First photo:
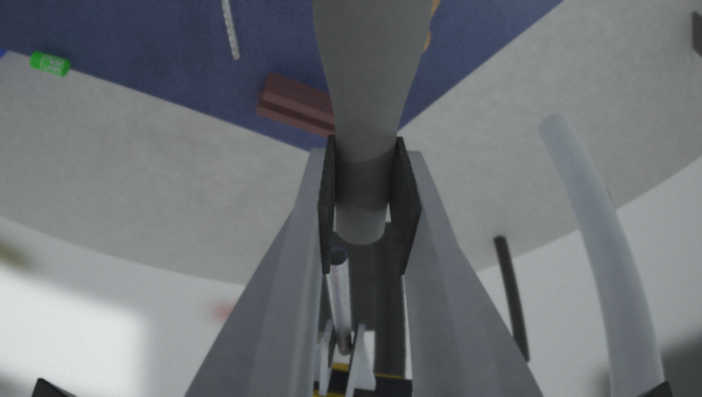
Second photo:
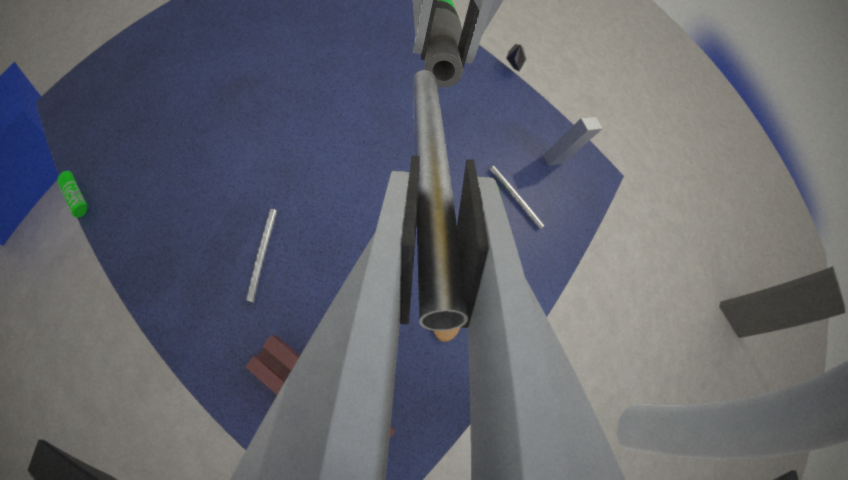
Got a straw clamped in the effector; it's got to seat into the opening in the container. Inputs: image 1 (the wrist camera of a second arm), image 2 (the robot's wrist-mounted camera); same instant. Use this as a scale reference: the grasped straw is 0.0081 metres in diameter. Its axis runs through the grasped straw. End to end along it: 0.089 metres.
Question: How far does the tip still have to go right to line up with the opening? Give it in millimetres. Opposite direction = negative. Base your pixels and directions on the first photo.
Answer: 7.5

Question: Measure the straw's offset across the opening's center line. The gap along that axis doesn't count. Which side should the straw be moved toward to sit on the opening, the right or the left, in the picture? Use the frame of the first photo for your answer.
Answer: right

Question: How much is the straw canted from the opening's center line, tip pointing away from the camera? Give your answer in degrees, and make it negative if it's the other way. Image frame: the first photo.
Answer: -1

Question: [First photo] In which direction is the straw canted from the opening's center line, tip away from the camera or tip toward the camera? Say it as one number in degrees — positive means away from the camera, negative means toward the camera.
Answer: -1

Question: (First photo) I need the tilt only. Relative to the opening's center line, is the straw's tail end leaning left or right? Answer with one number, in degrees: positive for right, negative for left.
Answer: 3

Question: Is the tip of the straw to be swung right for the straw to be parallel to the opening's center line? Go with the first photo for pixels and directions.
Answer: yes
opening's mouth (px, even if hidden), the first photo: (359, 227)
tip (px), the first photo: (335, 256)
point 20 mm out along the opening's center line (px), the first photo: (356, 268)
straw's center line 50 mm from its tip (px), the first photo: (342, 321)
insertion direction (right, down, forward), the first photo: [0.01, -0.80, -0.60]
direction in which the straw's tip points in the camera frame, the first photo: [-0.04, -0.79, -0.62]
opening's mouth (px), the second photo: (443, 70)
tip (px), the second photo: (424, 80)
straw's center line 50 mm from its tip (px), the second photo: (432, 169)
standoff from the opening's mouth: 13.6 mm
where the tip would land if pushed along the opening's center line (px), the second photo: (424, 67)
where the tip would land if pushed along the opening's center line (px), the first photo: (335, 227)

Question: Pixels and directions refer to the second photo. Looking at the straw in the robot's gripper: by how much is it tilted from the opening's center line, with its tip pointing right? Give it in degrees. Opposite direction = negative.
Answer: -3
